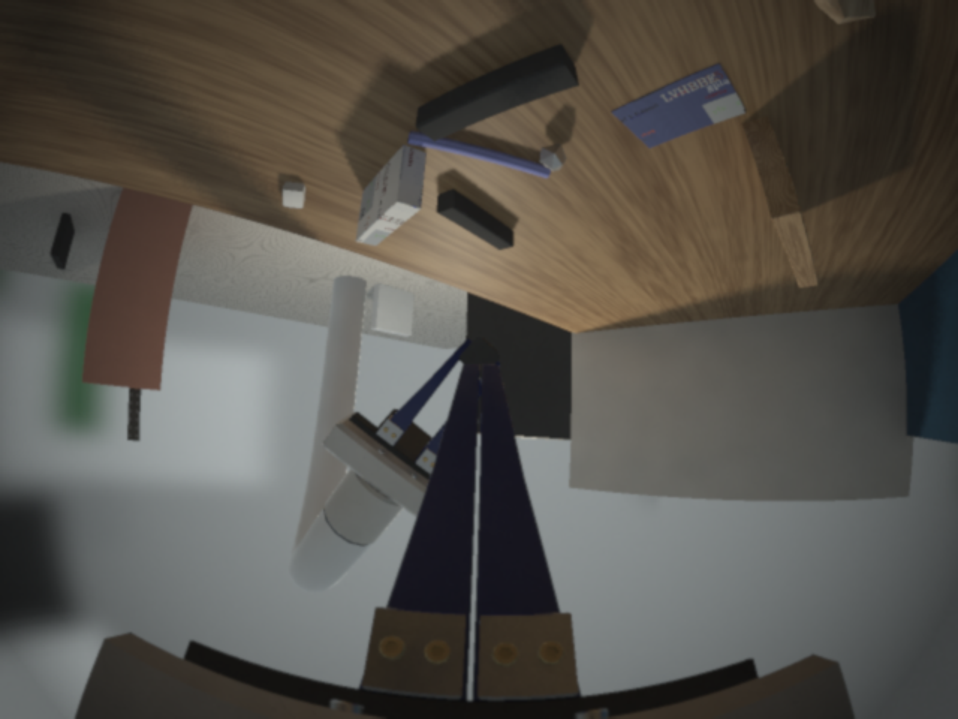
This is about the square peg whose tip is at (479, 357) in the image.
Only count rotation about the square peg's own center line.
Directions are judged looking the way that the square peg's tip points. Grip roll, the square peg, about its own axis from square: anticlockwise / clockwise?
Anticlockwise
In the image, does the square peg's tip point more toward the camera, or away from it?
Toward
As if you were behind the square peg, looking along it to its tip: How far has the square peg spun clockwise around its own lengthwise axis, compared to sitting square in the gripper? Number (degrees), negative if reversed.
-5
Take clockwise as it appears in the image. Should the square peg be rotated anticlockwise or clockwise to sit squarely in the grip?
Anticlockwise
